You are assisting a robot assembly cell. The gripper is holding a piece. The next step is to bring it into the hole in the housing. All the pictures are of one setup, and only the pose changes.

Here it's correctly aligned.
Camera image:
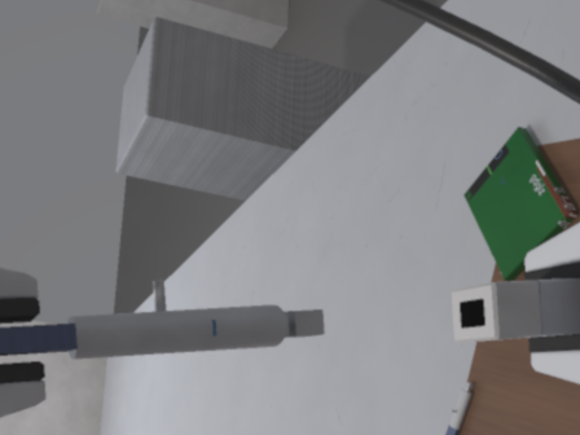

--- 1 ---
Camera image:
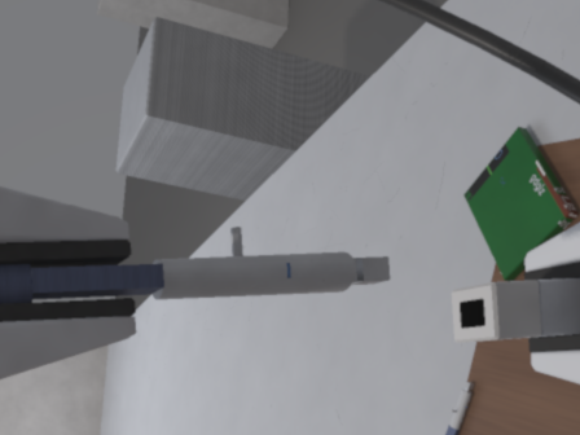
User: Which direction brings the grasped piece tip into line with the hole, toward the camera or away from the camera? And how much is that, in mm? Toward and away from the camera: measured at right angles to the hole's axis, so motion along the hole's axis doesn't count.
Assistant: Toward, 3.7 mm

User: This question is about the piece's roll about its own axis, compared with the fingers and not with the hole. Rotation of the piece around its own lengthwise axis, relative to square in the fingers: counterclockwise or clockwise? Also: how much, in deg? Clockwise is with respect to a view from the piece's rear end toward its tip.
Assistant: 0.0°

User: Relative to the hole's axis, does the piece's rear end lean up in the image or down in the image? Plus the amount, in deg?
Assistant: Up, 0.1°

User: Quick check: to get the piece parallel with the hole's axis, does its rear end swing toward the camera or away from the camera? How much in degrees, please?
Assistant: Toward, 2.5°

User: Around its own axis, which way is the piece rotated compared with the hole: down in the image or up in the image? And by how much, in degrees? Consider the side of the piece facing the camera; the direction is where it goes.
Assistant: Down, 0.4°

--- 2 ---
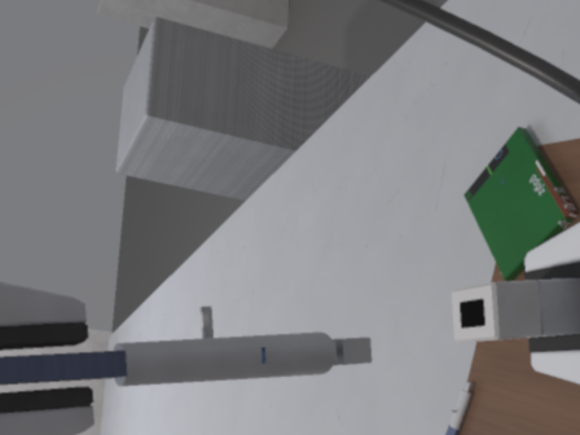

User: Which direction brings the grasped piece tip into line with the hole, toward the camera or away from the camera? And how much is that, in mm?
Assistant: Away, 2.6 mm

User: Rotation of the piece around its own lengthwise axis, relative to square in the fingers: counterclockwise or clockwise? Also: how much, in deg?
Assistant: Counterclockwise, 0.6°

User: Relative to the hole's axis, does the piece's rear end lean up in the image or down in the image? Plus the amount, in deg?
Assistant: Up, 0.8°

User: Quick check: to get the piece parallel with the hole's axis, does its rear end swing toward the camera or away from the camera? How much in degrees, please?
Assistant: 0.0°

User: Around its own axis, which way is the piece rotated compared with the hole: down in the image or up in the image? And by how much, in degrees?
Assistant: Up, 1.3°

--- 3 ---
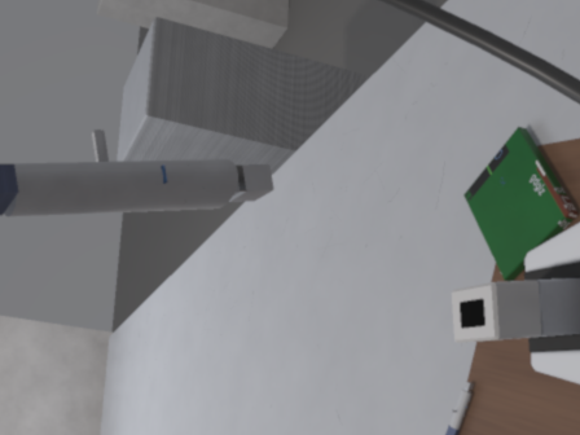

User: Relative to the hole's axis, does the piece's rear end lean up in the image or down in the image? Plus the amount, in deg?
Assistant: Down, 2.2°

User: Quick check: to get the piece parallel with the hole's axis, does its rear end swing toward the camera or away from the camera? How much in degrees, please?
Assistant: Away, 9.6°

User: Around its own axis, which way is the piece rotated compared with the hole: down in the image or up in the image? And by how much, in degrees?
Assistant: Up, 2.9°

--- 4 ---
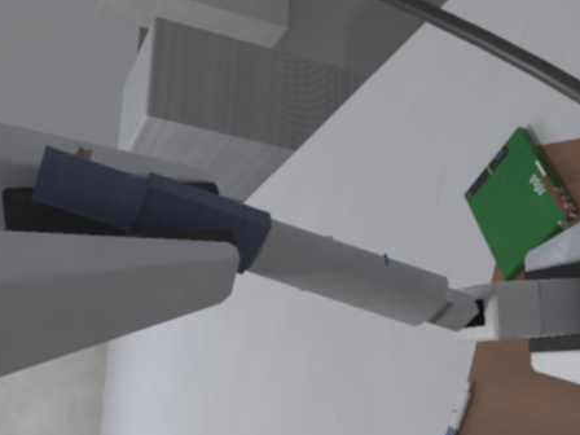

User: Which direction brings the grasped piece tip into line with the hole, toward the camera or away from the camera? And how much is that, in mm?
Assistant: Toward, 0.1 mm

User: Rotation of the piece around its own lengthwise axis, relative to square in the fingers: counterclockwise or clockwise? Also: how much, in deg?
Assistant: Clockwise, 0.8°

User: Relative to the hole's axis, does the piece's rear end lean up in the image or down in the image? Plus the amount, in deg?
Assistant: Up, 19.1°

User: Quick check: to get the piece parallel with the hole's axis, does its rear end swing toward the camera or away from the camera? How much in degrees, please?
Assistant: Toward, 2.2°

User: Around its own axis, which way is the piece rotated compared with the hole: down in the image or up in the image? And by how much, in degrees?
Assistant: Up, 37.5°

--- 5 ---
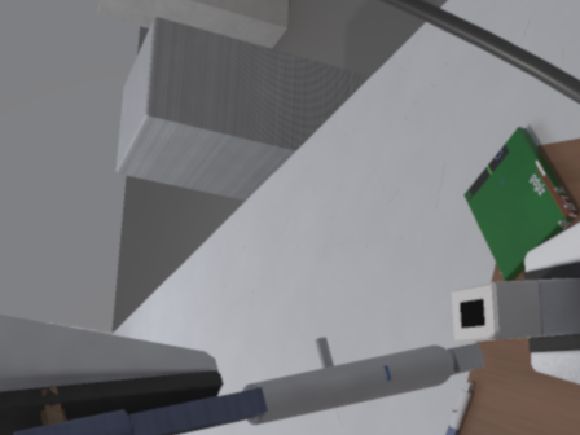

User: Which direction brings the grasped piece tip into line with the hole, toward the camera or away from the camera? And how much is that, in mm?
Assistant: Away, 3.2 mm

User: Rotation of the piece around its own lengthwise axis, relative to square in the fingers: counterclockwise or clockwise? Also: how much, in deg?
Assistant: Clockwise, 19.9°

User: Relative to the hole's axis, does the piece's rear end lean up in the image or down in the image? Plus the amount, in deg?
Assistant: Down, 6.4°

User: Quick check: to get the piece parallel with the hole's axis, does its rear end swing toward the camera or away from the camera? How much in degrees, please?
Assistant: Away, 0.2°

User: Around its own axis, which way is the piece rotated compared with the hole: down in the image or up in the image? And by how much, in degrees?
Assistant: Up, 10.8°

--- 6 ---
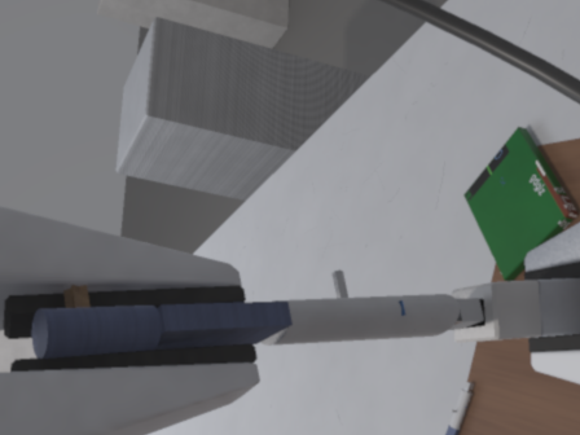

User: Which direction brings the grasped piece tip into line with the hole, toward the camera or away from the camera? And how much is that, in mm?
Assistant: Away, 0.1 mm

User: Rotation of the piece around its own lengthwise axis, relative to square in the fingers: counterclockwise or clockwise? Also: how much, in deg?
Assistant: Clockwise, 4.9°

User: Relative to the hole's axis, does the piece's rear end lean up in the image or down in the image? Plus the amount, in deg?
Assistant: Up, 0.6°

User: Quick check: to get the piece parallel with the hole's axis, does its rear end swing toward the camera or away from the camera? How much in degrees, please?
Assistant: Away, 7.9°

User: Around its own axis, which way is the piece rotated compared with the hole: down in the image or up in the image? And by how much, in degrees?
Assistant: Up, 11.9°

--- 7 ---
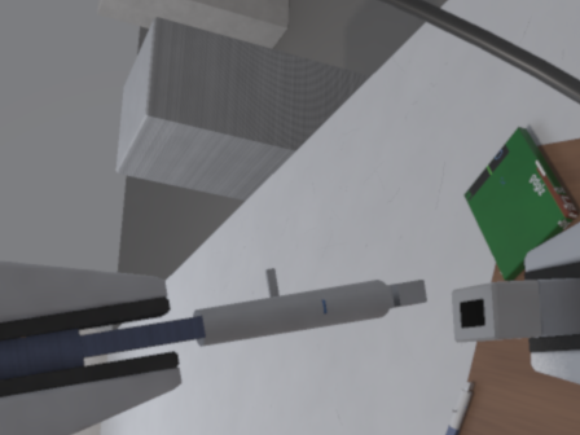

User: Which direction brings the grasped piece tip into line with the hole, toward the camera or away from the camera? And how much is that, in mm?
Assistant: Toward, 3.7 mm

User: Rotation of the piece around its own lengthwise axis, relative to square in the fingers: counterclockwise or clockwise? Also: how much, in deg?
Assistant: 0.0°

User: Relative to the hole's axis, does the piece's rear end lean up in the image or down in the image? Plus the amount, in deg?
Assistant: Down, 5.9°

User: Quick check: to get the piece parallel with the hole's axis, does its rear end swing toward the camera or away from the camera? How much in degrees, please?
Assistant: Toward, 7.6°

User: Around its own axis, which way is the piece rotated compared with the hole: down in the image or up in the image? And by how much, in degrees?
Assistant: 0.0°
